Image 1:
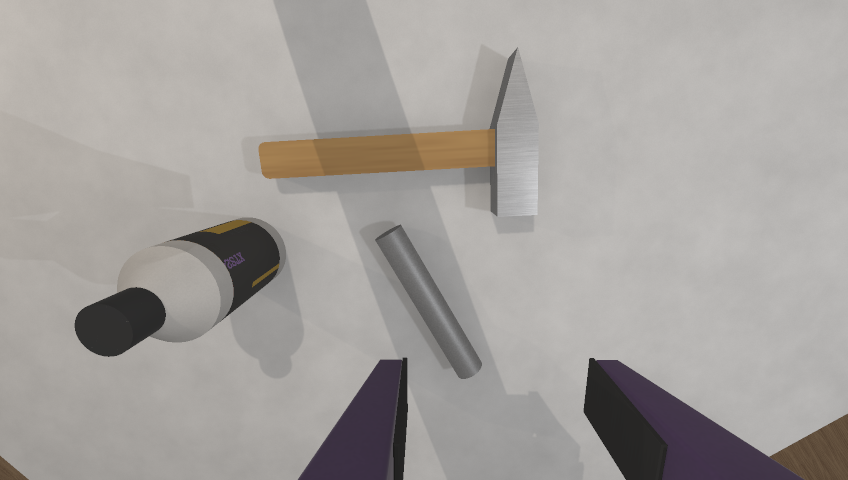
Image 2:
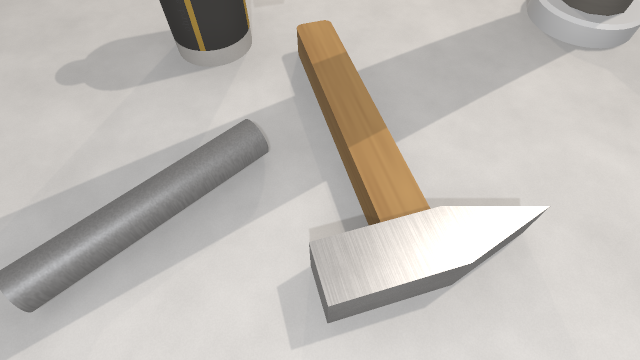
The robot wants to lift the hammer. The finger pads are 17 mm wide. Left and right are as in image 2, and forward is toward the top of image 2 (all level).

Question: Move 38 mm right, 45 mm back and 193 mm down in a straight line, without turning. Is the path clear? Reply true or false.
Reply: true
